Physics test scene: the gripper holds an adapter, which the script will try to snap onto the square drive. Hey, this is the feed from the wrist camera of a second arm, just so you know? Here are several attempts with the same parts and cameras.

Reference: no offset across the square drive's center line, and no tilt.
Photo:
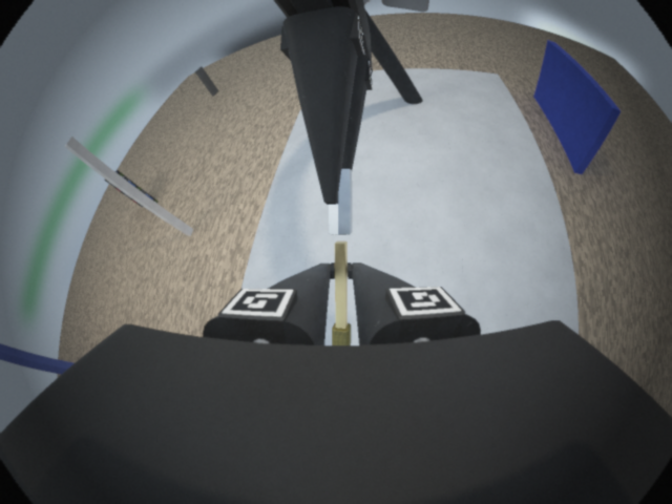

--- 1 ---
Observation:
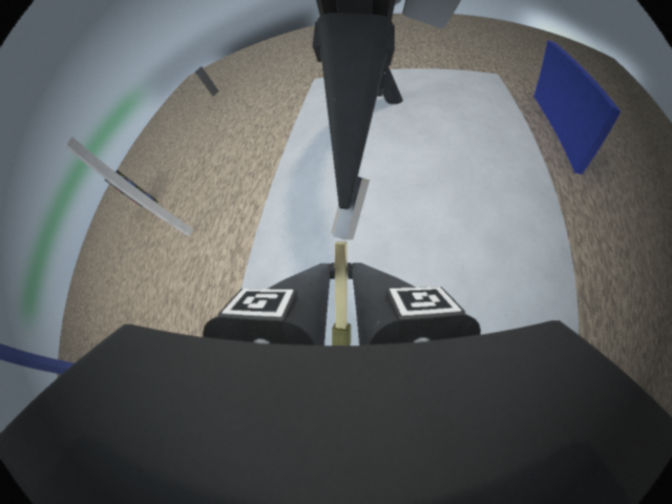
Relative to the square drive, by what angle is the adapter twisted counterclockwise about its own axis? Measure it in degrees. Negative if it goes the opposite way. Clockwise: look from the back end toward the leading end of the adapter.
29

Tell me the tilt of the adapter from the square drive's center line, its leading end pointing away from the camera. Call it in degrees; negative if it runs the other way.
3
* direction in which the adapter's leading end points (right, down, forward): [-0.25, 0.92, 0.29]

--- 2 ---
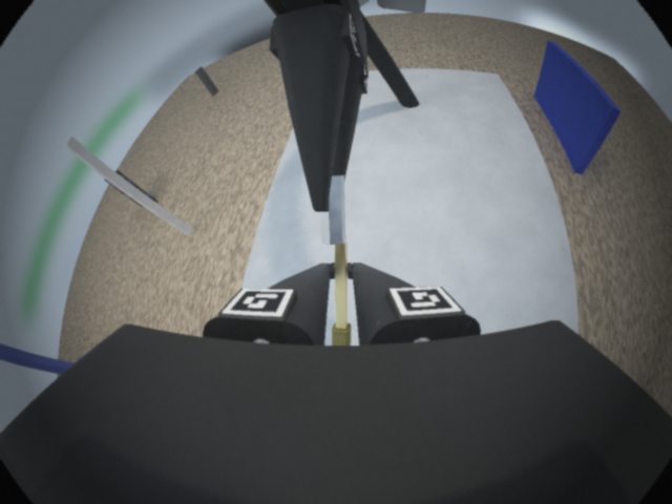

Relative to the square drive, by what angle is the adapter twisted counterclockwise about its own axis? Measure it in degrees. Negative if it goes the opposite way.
-3

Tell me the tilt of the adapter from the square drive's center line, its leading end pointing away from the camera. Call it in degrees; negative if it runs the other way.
7
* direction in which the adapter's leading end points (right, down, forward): [0.03, 0.94, 0.35]

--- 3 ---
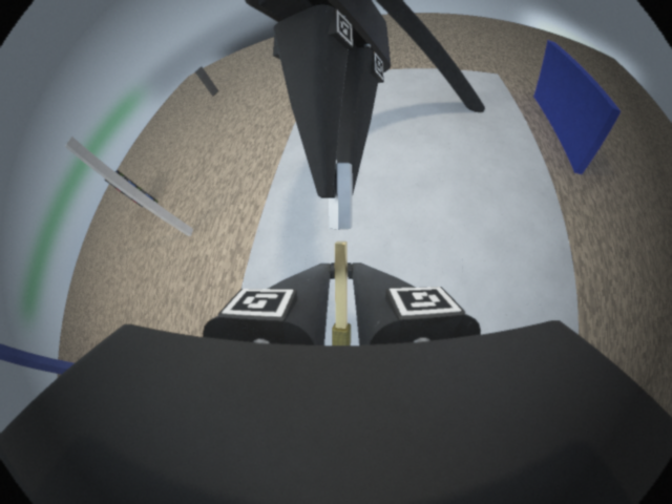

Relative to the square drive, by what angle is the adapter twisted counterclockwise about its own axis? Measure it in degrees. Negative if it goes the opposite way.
0

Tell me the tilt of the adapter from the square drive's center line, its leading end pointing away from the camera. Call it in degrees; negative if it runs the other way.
0
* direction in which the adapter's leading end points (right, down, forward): [0.01, 0.97, 0.24]

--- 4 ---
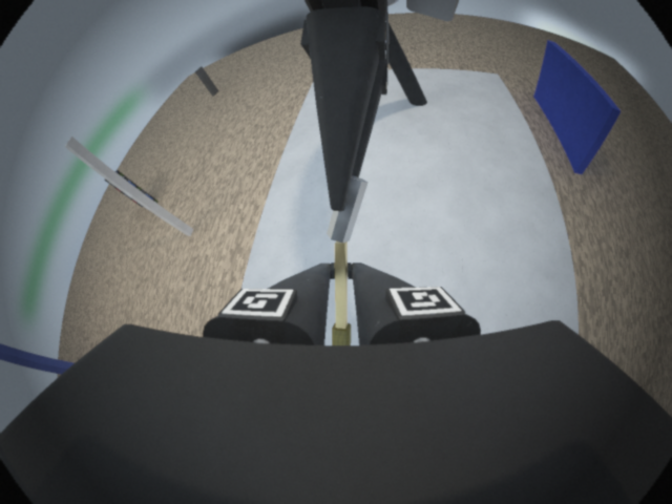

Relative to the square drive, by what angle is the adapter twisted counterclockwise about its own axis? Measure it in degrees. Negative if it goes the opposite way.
-24

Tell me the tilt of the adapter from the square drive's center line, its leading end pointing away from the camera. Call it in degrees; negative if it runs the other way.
13
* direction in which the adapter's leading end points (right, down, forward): [-0.26, 0.86, 0.44]

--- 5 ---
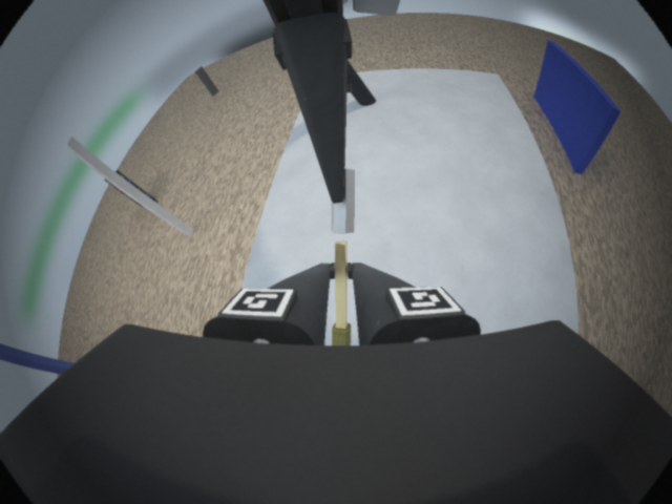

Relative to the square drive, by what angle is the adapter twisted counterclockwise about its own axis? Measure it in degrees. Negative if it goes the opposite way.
24

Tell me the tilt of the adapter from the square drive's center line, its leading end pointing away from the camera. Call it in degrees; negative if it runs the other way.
-2
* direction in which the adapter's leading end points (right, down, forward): [0.00, 0.98, 0.20]

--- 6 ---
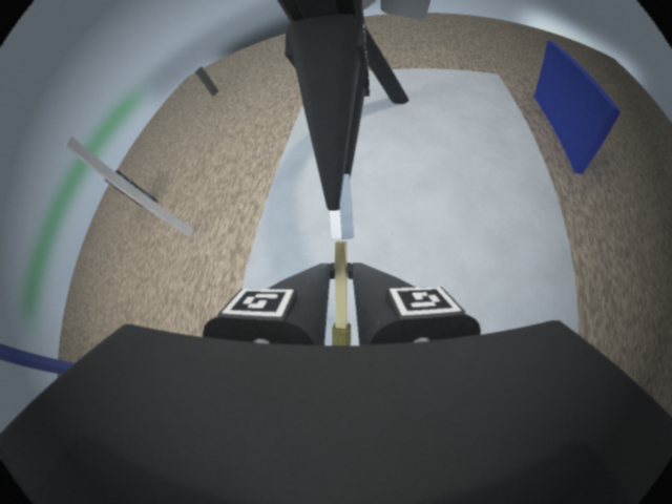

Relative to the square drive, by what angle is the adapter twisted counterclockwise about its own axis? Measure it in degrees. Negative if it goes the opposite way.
4

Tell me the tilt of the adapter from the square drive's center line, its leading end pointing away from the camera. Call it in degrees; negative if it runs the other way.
-8
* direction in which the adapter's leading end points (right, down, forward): [0.07, 0.99, 0.11]

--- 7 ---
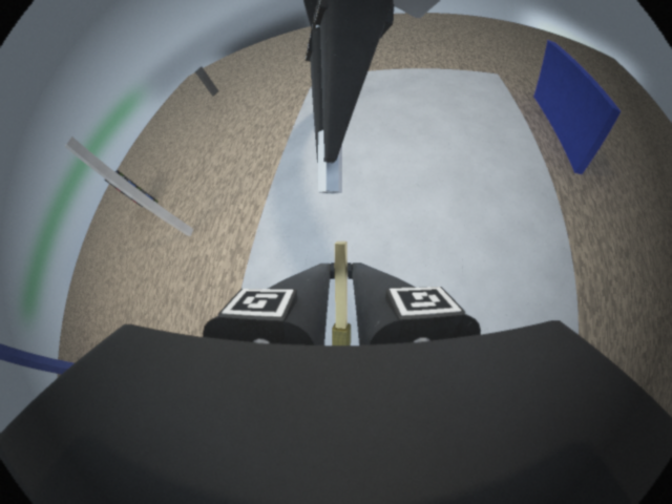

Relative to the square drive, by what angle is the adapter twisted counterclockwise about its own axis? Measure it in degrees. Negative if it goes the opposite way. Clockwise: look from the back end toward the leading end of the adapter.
-5

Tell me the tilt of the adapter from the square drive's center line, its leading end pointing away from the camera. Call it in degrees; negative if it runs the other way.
-7
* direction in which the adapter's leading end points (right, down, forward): [0.00, 0.99, 0.13]
